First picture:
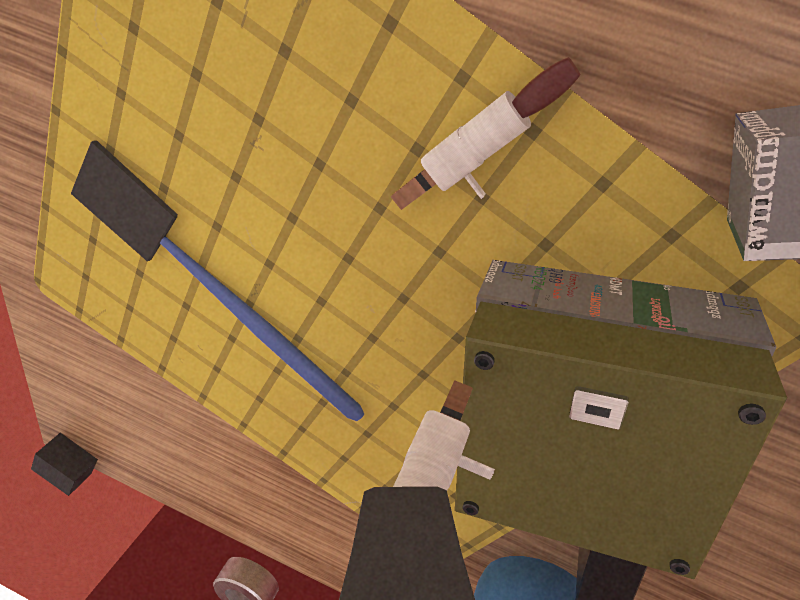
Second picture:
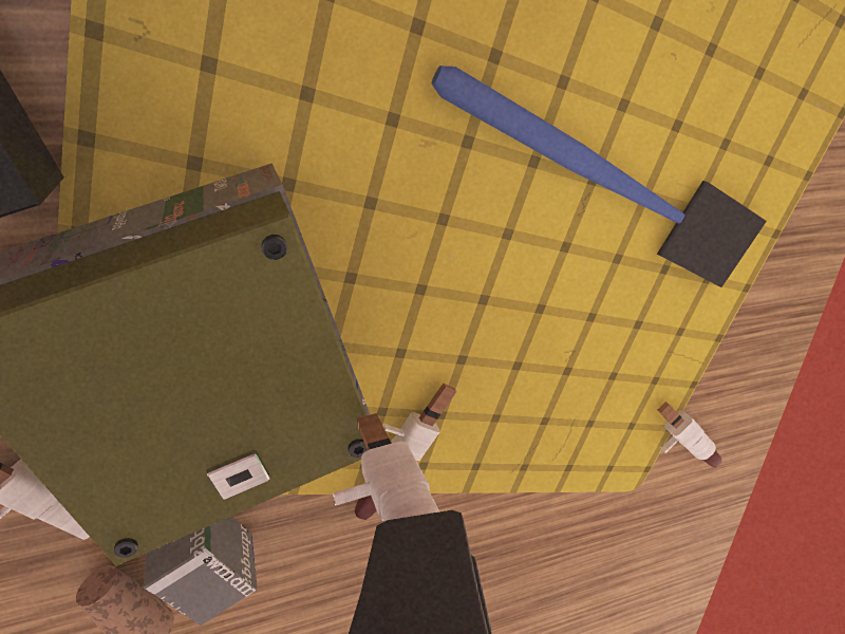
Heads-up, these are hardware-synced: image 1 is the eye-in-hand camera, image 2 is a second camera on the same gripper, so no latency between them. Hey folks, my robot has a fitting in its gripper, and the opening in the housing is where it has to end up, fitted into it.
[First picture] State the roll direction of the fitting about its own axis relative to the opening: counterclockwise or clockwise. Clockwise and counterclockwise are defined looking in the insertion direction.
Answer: clockwise
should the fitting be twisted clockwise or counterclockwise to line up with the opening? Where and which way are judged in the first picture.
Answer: counterclockwise
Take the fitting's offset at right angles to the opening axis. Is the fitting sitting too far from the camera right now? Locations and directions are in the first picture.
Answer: Yes
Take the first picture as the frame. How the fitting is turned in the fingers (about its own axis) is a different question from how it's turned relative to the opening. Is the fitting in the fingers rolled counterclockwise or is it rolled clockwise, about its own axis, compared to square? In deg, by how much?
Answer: 12 degrees clockwise
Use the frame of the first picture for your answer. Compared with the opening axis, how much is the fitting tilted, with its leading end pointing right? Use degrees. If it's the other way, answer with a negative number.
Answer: 1
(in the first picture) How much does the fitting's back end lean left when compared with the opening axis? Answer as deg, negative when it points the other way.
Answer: 1
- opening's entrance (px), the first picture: (597, 411)
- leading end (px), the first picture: (462, 387)
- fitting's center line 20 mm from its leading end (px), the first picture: (440, 439)
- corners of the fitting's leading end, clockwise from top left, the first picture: (454, 379), (473, 387), (470, 394), (452, 386)
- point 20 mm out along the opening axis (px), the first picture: (594, 472)
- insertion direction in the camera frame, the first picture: [0.33, -0.51, 0.79]
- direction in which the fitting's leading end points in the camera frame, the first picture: [0.35, -0.51, 0.79]
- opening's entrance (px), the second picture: (239, 478)
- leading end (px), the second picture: (366, 419)
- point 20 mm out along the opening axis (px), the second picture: (244, 539)
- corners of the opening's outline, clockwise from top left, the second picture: (225, 478), (248, 469), (252, 477), (230, 487)
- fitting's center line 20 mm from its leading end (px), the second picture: (390, 470)
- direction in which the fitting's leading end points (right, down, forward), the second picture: [-0.36, -0.44, 0.82]
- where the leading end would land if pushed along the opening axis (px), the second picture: (366, 419)
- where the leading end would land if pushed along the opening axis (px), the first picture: (462, 386)
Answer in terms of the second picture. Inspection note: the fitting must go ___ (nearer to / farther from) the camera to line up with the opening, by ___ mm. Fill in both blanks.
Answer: Farther from, 7.2 mm
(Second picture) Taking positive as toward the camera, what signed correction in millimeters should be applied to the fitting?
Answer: -7.2 mm
